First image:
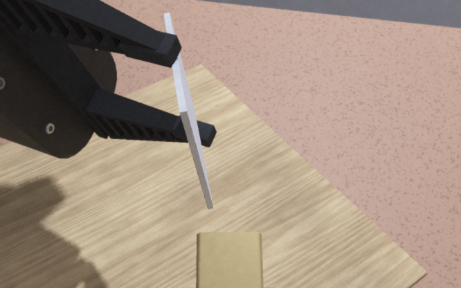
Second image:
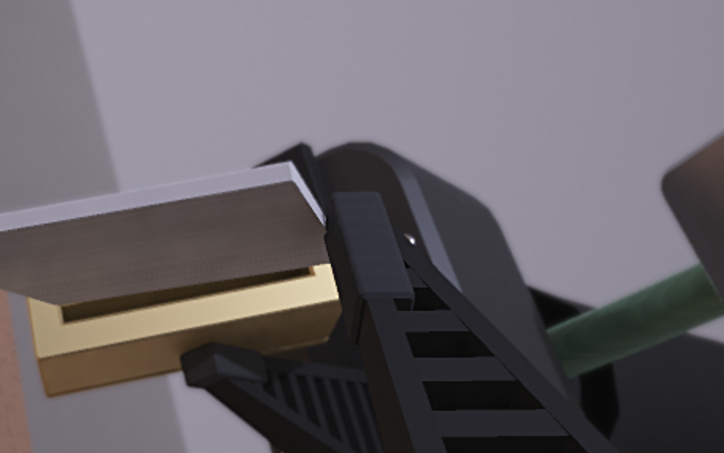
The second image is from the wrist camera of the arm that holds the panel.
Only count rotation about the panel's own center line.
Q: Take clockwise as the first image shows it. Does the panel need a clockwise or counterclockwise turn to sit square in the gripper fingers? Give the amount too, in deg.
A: counterclockwise, 5.7 deg
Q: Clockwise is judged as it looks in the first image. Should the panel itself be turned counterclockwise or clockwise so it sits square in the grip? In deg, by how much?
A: counterclockwise, 5.7 deg
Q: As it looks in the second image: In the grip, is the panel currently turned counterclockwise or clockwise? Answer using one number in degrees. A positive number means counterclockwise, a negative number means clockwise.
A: 5.7
